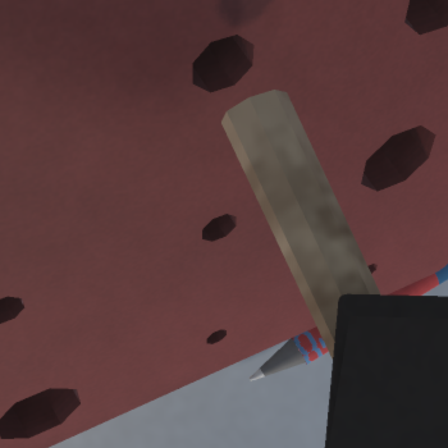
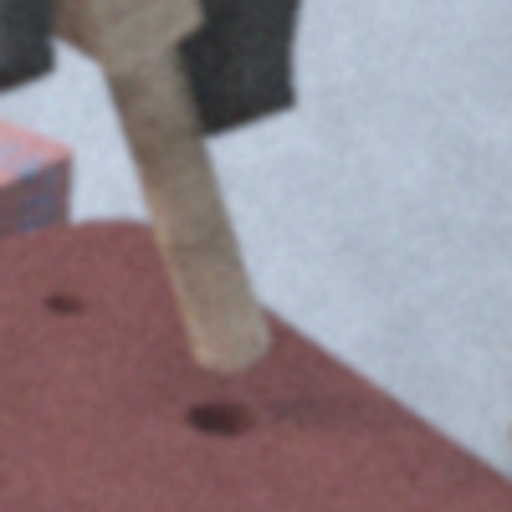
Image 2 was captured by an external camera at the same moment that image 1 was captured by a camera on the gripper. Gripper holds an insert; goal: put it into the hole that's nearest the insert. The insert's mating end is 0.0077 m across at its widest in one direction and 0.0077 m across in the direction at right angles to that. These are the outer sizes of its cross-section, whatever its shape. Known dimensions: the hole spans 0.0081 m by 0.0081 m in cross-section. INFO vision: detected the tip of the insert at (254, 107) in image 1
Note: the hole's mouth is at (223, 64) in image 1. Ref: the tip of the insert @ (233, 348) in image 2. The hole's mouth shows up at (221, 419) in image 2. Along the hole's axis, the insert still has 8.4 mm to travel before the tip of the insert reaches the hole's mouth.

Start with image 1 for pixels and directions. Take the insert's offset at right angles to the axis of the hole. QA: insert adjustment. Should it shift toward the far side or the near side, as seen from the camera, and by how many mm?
Far side, 1.5 mm
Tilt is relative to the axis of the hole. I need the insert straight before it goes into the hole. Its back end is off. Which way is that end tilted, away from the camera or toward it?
Away from the camera.
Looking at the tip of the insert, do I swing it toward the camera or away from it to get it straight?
Away
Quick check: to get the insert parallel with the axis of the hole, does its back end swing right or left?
Right
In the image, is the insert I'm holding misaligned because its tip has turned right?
Yes
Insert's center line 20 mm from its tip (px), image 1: (327, 264)
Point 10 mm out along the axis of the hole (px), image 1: (264, 123)
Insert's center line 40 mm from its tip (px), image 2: (140, 64)
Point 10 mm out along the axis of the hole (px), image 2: (227, 340)
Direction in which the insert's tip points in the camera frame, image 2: [0.30, 0.78, 0.55]
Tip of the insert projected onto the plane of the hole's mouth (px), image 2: (228, 415)
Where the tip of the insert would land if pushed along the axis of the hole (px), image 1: (218, 57)
